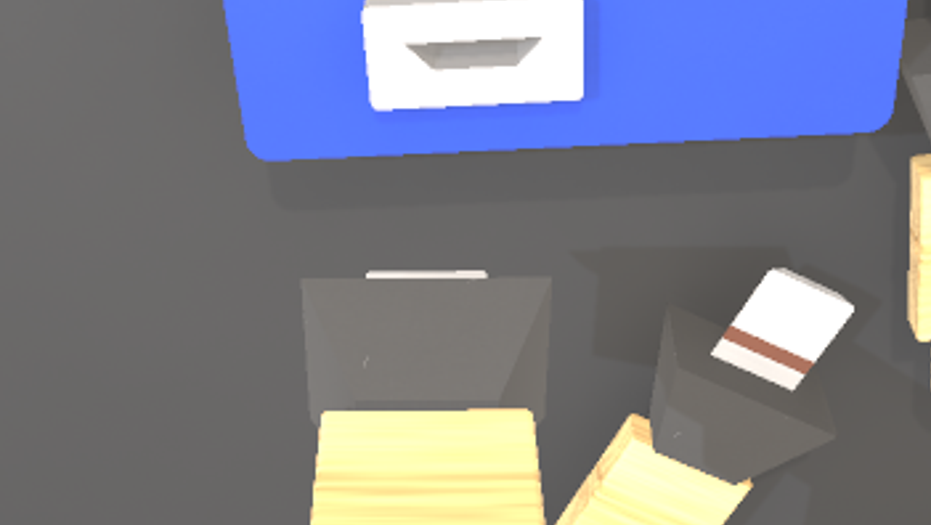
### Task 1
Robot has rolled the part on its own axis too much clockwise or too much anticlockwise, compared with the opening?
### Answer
clockwise

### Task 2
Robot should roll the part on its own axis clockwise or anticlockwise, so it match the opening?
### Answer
anticlockwise

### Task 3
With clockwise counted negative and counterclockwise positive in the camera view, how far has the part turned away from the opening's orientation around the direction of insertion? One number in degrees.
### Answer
-4°

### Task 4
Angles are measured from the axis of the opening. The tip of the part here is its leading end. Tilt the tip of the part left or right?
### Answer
Right

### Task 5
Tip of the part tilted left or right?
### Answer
Left

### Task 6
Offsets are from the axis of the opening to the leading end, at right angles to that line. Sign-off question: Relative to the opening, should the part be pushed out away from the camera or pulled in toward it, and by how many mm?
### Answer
In toward the camera, 24.2 mm

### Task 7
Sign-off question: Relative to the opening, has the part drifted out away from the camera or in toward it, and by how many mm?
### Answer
Out away from the camera, 24.2 mm

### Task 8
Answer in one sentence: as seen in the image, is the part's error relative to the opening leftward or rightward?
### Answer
Its error is leftward.
